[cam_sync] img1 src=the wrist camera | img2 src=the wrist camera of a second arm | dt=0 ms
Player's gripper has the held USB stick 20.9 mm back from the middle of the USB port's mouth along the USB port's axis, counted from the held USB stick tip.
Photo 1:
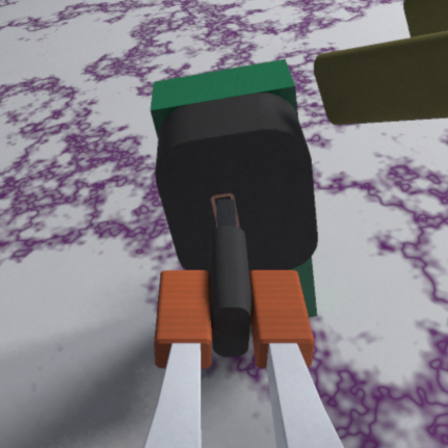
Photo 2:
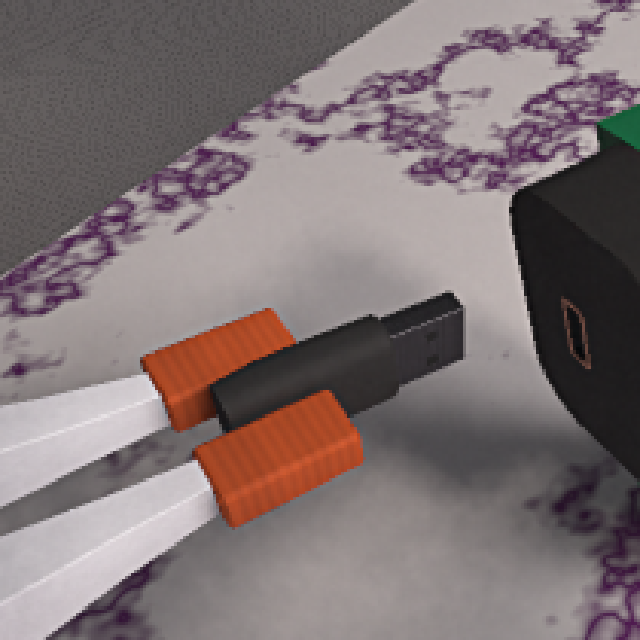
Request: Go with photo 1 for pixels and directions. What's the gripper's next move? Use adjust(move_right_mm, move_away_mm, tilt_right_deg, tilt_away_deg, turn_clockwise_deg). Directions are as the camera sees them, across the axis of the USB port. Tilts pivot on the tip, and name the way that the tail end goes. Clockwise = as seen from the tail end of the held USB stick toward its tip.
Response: adjust(0.2, 16.6, 1, 6, -10)
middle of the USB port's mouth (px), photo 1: [225, 212]
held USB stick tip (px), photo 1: [225, 218]
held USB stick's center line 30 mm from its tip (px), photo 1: [230, 311]
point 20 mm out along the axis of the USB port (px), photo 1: [230, 263]
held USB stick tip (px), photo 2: [458, 324]
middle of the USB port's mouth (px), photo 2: [576, 333]
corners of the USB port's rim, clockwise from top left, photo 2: [564, 301], [580, 315], [588, 364], [572, 351]
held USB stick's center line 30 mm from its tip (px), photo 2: [264, 406]
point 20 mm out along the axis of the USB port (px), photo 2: [478, 389]
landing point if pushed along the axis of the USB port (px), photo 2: [569, 265]
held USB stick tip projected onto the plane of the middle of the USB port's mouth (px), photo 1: [220, 168]
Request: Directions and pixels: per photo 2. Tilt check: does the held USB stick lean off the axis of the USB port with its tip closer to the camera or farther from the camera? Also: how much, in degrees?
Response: farther, 3°
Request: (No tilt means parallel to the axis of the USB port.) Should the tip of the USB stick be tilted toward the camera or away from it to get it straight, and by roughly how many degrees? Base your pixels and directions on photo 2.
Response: Toward the camera, 3°
